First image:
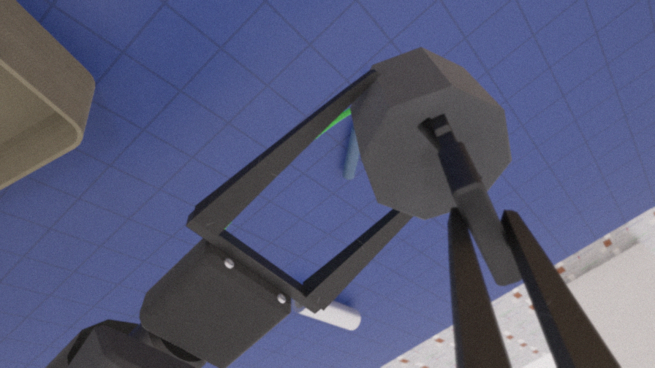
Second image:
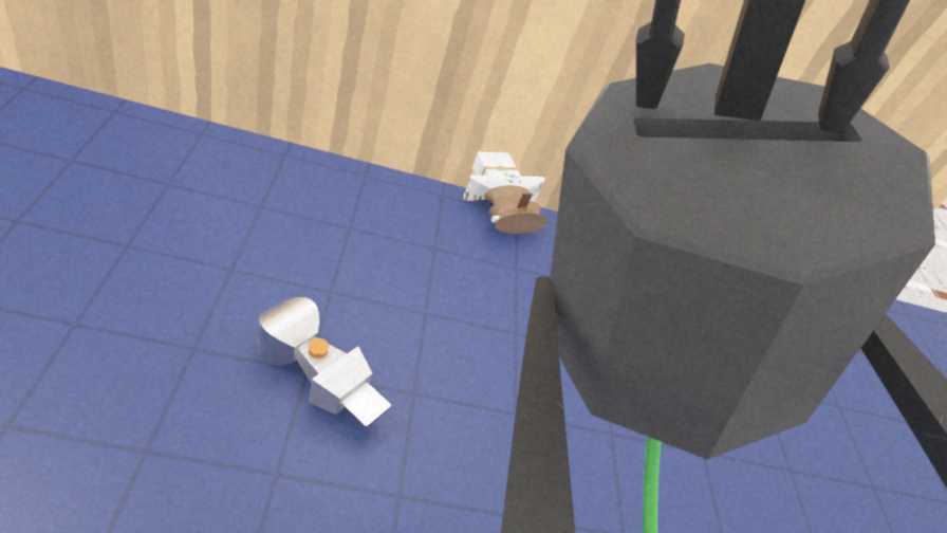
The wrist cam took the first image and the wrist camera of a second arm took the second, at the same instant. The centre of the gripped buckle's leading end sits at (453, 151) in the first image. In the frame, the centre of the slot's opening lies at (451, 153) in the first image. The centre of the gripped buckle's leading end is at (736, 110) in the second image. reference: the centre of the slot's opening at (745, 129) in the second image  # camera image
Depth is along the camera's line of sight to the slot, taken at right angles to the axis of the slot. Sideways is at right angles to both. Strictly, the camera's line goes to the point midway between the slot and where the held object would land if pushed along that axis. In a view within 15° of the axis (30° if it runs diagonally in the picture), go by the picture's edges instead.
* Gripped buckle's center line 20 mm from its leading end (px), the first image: (466, 181)
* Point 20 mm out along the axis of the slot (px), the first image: (467, 182)
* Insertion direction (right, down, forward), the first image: [-0.04, -0.55, 0.84]
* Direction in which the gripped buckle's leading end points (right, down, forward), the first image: [0.03, -0.57, 0.82]
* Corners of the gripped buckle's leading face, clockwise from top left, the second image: (638, 89), (841, 113), (844, 133), (635, 107)
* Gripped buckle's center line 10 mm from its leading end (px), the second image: (754, 57)
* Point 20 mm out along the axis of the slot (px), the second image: (786, 14)
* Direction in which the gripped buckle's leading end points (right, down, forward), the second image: [0.04, 0.65, 0.76]
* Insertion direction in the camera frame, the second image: [0.01, 0.70, 0.72]
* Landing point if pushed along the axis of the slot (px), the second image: (731, 124)
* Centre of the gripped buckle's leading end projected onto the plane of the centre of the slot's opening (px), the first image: (451, 148)
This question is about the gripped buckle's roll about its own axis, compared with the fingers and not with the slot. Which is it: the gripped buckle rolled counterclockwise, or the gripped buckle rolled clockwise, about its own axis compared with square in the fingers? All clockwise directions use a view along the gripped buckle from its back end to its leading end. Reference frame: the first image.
Counterclockwise
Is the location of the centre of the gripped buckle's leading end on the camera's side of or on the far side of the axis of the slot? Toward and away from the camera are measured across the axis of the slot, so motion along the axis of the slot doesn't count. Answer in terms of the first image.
Camera's side
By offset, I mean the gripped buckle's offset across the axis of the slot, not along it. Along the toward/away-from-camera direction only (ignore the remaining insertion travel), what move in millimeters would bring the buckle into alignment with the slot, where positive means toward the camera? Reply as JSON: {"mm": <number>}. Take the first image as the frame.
{"mm": -2.1}
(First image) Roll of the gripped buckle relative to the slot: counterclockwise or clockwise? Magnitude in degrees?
13° clockwise
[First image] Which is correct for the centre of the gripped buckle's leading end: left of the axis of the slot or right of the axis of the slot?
Right
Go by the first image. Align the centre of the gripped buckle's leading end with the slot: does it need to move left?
Yes
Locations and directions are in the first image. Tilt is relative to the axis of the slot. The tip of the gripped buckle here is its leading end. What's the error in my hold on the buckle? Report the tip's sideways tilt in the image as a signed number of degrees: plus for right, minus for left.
4°
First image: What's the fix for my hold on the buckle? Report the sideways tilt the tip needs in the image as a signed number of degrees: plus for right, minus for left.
-4°
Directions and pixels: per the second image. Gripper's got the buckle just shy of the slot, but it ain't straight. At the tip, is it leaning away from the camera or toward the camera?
Away
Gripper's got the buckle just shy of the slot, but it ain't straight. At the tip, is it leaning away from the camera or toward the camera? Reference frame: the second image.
Away
